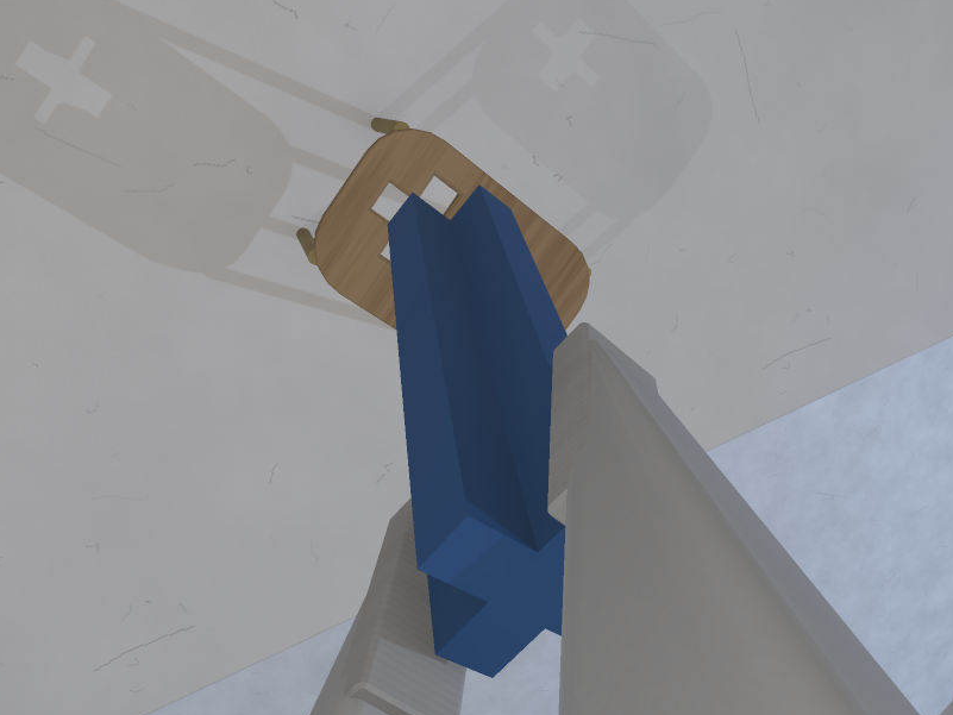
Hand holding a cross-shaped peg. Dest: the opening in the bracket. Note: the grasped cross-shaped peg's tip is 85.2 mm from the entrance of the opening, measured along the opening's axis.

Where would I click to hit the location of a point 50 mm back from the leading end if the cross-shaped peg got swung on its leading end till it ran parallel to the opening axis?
(521, 293)

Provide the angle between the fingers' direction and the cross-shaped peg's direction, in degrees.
13°

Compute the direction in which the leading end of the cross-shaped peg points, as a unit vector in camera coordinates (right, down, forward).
[-0.21, -0.55, 0.81]

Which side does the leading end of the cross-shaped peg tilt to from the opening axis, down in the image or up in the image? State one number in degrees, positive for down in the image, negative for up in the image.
-12

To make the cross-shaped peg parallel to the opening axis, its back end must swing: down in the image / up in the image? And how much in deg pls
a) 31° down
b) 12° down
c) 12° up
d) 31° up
c

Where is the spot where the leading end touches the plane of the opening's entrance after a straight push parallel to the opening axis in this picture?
(390, 204)

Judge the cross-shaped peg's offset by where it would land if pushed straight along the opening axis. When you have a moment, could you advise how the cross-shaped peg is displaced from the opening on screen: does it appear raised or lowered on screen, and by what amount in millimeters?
Raised, 7 mm

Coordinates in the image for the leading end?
(454, 247)

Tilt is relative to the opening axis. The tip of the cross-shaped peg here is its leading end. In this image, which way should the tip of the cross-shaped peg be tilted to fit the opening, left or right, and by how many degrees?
Left, 9 degrees

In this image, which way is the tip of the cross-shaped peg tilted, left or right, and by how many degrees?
Right, 9 degrees

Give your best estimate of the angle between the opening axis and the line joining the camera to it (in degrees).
14°

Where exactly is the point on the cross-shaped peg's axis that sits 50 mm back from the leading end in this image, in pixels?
(480, 351)

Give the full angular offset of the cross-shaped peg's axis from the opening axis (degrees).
15°

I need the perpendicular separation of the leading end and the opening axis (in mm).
12 mm
